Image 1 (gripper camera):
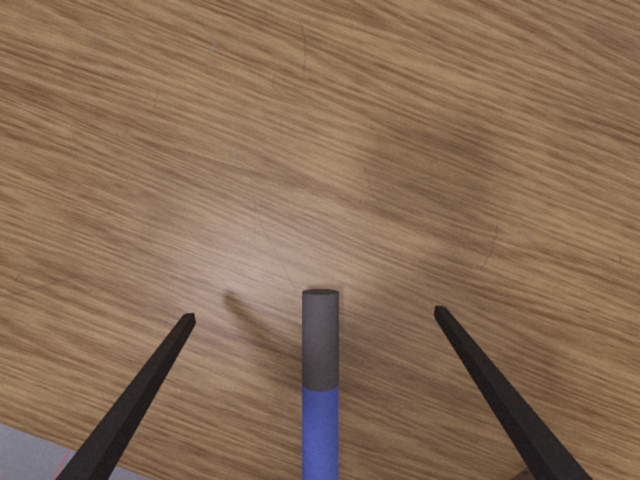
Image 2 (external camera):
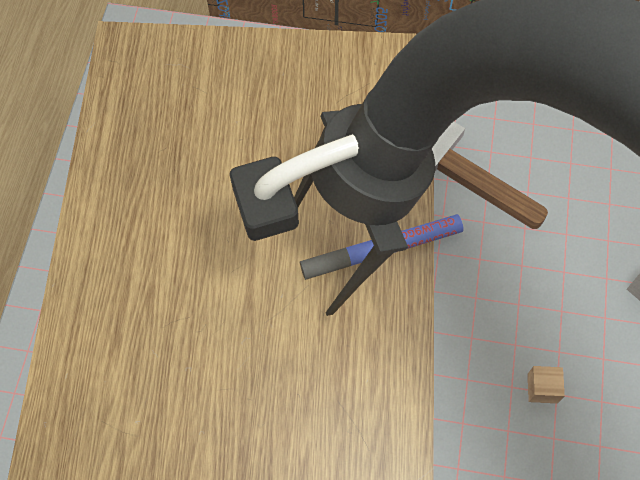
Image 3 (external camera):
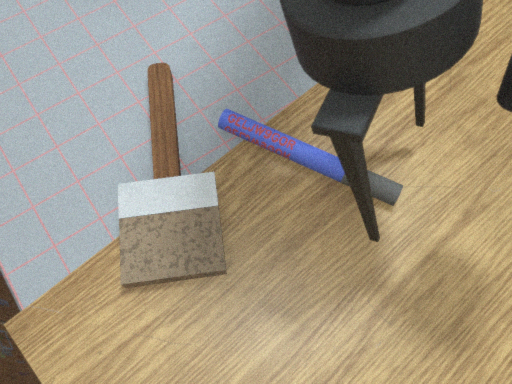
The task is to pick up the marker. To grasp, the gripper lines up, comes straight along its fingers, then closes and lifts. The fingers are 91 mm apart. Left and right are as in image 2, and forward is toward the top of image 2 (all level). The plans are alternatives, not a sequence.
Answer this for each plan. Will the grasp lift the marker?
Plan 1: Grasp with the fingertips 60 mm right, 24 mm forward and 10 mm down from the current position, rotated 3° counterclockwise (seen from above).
No.
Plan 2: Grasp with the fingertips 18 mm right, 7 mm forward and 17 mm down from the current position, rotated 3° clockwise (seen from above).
Yes.
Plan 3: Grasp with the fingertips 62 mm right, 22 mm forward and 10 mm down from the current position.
No.
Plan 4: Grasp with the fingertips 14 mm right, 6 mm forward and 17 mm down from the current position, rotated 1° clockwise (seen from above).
Yes.
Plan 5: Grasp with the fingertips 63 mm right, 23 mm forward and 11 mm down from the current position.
No.
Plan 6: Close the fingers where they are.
No.
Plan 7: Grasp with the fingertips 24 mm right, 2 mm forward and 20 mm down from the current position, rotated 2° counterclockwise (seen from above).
Yes.
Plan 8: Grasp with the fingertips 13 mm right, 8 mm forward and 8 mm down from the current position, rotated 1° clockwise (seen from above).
No.
